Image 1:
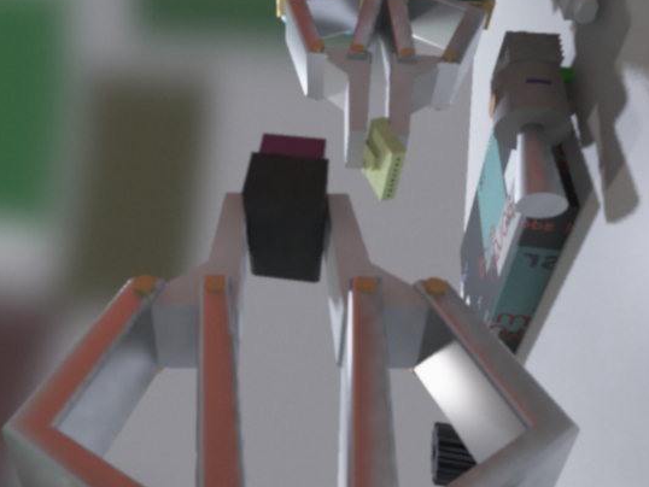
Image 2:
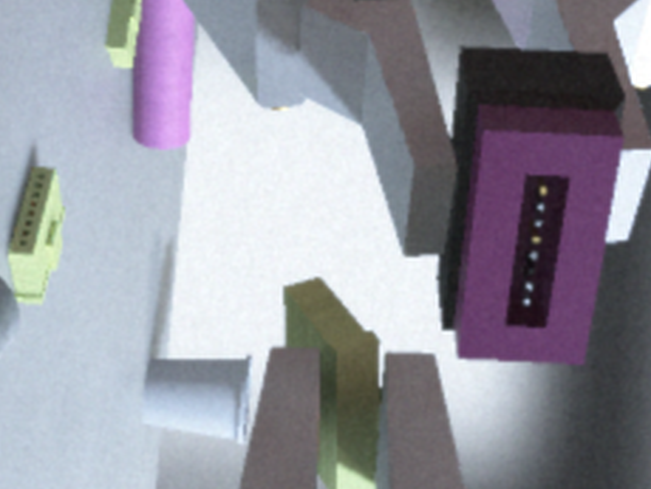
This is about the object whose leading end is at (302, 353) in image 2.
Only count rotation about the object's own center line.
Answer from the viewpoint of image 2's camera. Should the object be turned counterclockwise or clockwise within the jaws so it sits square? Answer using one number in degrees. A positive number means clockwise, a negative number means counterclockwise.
3
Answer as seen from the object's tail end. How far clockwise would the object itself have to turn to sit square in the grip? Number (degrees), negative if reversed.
3
